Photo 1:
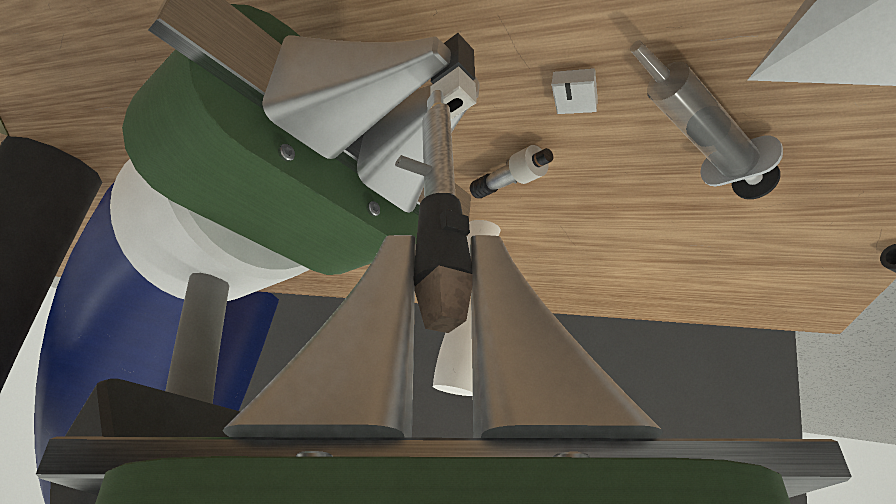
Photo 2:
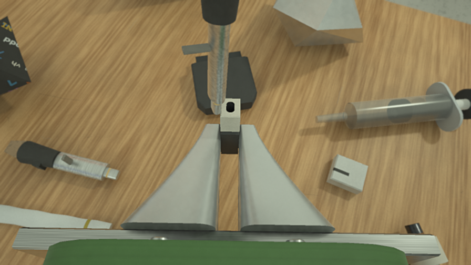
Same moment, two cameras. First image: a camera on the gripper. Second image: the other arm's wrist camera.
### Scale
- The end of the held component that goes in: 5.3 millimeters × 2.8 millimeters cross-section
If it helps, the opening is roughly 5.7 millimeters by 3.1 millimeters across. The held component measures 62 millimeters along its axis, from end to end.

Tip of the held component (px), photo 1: (435, 97)
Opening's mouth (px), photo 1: (453, 105)
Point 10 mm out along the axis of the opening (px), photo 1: (453, 133)
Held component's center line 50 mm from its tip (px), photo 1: (443, 269)
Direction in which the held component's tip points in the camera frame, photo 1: [-0.04, -0.86, 0.51]
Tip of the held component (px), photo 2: (215, 109)
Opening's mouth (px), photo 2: (230, 107)
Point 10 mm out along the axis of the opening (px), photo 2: (230, 85)
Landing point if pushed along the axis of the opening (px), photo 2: (215, 110)
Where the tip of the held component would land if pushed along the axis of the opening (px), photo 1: (435, 96)
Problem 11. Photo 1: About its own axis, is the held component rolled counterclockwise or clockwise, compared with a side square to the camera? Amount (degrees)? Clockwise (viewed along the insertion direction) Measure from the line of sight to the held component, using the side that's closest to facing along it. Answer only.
Clockwise, 32°
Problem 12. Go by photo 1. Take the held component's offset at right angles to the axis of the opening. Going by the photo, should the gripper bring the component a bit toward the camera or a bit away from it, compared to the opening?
A bit away from the camera, 2.8 mm.
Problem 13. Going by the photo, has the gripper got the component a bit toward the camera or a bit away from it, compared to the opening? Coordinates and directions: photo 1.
A bit toward the camera, 2.8 mm.
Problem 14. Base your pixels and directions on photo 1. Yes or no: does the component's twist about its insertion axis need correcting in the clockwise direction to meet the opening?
Yes
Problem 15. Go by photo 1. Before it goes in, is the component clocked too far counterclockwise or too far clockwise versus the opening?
counterclockwise
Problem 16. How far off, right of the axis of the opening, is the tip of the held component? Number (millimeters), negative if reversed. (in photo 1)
-4.6
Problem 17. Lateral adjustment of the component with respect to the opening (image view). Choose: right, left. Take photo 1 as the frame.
Right
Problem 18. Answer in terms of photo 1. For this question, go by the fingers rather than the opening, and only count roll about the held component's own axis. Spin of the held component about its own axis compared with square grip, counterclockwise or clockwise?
Clockwise
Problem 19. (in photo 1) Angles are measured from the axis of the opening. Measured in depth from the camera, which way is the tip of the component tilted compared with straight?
Toward the camera
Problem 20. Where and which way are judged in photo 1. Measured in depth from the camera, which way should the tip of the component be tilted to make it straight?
Away from the camera
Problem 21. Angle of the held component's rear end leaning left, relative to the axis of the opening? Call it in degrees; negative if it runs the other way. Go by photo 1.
-2
